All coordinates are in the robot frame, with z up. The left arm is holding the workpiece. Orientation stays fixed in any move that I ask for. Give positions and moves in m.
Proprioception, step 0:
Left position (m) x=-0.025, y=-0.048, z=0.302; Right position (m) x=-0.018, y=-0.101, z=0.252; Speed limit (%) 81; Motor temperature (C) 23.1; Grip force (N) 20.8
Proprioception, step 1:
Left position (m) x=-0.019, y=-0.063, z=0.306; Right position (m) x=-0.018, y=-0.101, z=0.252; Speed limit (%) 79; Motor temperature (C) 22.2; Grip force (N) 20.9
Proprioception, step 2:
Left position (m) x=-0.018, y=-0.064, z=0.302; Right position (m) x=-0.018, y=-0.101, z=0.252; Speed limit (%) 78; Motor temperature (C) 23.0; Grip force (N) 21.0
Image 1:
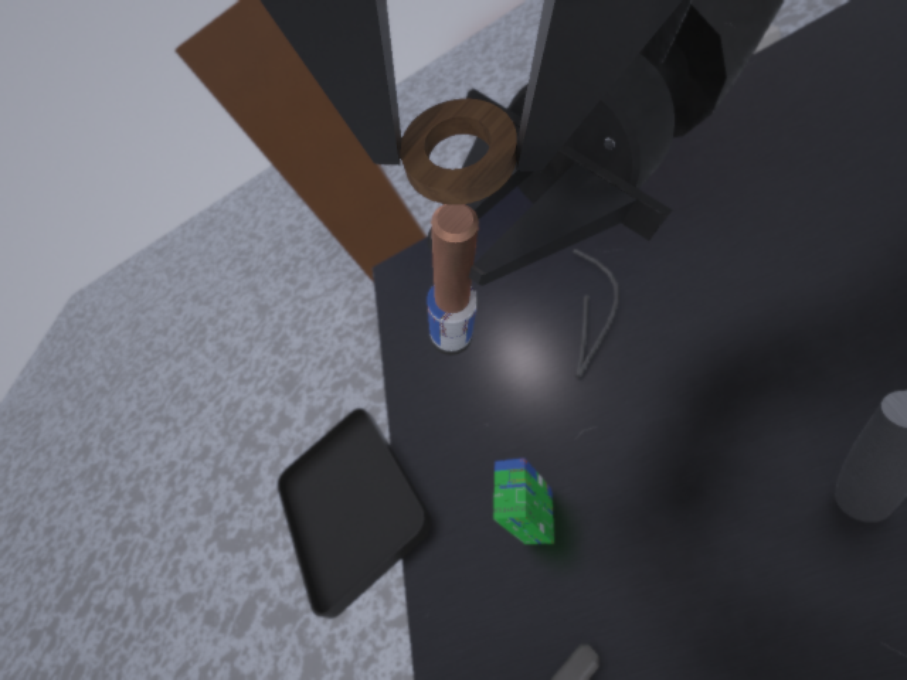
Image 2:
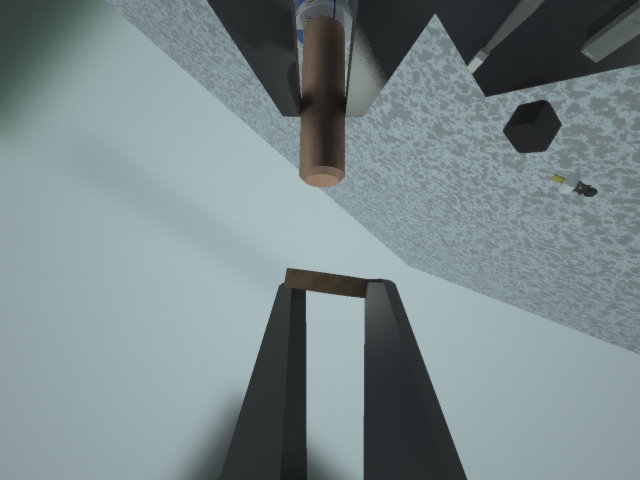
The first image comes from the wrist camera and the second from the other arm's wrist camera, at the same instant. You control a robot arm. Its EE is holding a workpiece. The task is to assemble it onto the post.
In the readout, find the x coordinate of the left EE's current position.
-0.018

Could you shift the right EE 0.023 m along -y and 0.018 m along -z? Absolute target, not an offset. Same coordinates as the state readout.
x=-0.018, y=-0.124, z=0.234
